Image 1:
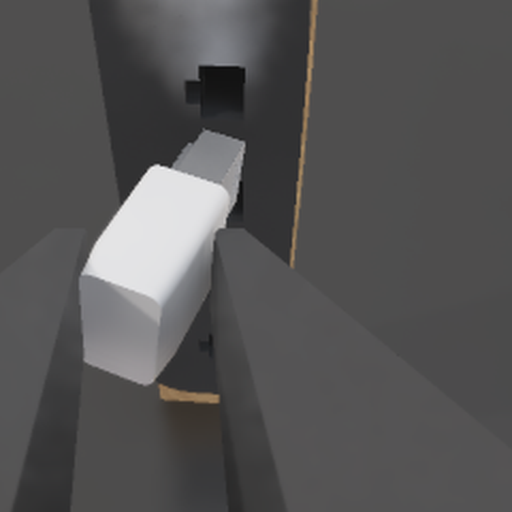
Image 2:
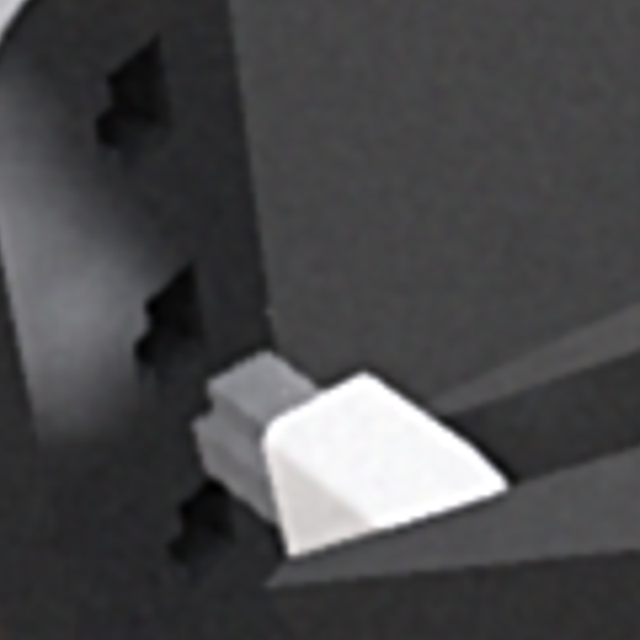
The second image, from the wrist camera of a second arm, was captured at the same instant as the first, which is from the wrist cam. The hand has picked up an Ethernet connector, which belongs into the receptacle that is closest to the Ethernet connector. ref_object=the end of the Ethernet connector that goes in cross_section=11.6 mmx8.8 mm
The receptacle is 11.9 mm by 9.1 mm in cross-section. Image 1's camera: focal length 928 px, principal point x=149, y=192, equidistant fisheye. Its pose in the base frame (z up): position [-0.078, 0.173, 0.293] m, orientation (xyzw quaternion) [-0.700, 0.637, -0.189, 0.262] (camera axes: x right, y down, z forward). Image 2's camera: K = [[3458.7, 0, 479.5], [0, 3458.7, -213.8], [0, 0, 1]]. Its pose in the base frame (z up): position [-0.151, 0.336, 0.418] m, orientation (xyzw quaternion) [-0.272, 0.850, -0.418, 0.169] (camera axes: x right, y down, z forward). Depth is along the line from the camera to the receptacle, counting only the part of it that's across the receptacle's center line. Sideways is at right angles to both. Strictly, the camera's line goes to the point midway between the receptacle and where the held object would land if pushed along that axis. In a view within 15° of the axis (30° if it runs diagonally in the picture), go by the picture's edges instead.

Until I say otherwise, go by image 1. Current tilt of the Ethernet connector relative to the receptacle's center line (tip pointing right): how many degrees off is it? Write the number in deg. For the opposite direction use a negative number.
17

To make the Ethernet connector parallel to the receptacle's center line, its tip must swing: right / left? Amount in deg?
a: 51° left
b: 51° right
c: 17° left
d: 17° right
c

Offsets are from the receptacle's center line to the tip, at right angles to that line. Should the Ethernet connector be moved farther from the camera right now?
No

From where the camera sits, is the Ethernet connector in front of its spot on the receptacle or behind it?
behind

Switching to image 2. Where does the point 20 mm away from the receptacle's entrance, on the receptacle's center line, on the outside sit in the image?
x=344, y=417

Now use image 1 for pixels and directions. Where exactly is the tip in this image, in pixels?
x=221, y=164

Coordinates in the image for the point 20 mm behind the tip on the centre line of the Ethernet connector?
x=171, y=245

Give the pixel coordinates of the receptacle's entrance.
x=222, y=93

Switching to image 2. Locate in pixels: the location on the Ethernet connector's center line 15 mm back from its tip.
x=334, y=483

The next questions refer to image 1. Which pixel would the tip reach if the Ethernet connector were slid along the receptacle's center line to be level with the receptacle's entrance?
x=224, y=127

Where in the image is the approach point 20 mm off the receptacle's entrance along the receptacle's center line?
x=212, y=198

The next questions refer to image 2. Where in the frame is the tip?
x=248, y=418

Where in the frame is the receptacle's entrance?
x=175, y=327

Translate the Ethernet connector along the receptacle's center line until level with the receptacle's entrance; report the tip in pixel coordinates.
x=187, y=385

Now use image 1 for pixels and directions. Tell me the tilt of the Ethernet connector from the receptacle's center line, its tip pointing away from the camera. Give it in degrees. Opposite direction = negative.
14

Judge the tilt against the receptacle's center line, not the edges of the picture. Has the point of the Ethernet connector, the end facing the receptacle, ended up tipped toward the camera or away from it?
Away from it

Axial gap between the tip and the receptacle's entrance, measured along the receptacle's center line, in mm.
8 mm

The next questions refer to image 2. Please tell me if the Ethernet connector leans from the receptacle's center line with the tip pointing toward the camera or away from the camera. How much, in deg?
21° away

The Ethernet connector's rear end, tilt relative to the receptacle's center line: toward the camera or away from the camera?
Toward
